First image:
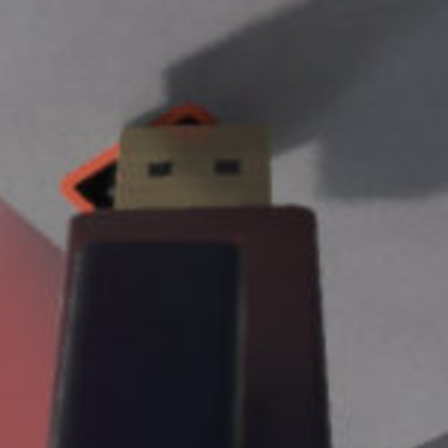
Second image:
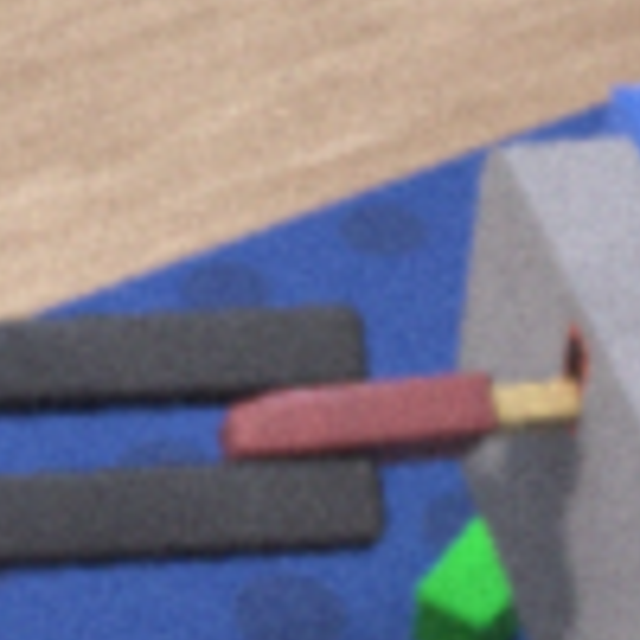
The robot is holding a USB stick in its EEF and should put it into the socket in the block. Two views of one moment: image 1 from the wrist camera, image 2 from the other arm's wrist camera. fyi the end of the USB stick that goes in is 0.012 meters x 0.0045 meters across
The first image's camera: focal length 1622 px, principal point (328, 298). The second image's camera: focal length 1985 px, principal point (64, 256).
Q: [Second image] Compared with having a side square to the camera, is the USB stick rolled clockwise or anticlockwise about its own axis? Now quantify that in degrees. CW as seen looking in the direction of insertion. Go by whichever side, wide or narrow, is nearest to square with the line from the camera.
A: Can't tell exactly from this view: probably between 1 degree anticlockwise and 35 degrees anticlockwise. A closer look or another angle would help.

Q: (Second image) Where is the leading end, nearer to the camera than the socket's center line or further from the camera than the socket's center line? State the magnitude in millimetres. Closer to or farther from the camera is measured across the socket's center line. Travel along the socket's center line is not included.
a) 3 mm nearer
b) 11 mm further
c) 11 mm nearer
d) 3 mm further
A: d

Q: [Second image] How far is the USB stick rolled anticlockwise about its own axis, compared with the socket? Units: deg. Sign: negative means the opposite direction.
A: -35

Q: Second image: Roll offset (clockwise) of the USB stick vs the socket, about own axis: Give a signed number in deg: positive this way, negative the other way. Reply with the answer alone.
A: 35

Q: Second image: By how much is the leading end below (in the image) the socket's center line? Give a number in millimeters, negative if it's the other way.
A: 3

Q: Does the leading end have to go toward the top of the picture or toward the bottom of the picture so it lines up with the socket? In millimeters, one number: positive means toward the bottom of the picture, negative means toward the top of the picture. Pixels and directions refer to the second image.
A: -3

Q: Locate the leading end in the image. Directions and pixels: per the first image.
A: (196, 145)

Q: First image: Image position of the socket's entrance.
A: (150, 169)

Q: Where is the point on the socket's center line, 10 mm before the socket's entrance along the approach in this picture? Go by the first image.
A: (147, 252)

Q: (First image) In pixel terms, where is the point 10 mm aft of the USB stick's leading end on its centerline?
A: (195, 226)

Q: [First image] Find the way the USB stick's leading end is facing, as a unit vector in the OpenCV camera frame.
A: [-0.05, -0.70, 0.72]

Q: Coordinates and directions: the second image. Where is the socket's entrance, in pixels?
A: (572, 380)

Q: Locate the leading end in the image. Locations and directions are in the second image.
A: (565, 406)

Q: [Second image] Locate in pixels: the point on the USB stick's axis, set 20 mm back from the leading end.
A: (419, 421)

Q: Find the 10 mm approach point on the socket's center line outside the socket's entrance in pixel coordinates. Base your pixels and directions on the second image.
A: (498, 387)

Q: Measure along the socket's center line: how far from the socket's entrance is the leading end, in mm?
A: 0 mm

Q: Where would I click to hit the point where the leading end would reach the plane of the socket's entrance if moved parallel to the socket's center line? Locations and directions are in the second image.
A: (567, 406)

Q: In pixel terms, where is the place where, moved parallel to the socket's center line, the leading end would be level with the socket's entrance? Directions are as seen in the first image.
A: (196, 143)

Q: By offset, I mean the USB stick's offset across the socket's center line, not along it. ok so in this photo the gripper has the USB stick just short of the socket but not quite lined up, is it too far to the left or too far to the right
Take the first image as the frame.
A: too far to the right
